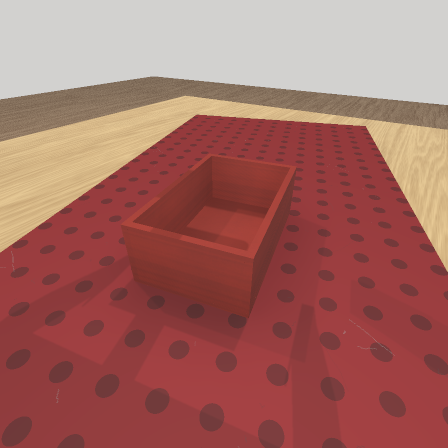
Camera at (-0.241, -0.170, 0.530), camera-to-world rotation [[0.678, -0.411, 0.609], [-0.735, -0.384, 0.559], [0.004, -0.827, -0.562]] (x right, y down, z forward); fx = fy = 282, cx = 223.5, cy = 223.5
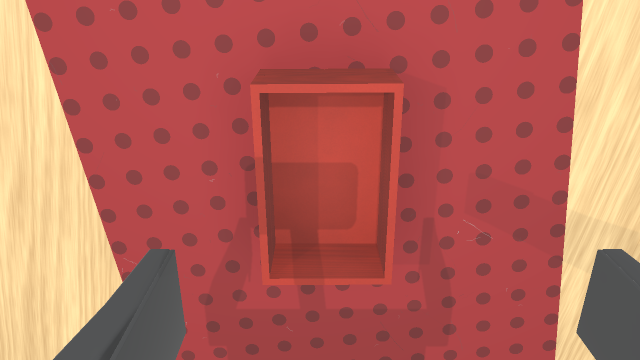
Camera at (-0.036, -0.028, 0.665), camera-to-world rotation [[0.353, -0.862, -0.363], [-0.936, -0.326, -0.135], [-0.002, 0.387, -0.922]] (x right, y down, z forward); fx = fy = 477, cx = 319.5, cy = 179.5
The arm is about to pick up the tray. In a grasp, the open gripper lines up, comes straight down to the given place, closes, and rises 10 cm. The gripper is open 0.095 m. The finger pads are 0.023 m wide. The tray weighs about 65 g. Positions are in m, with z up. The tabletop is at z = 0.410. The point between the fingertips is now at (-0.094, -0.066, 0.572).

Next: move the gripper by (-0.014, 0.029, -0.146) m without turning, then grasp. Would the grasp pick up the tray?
No

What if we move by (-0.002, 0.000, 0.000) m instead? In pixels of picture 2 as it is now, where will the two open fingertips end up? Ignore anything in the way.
(179, 297) and (582, 297)

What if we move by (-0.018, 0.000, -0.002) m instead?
(165, 341) and (542, 342)

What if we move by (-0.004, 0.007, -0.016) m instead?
(167, 258) and (523, 258)

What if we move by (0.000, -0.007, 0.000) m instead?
(210, 301) and (611, 301)

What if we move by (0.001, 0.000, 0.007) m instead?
(173, 307) and (604, 307)

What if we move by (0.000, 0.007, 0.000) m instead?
(152, 283) and (560, 283)

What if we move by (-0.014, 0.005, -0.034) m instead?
(182, 255) and (489, 255)
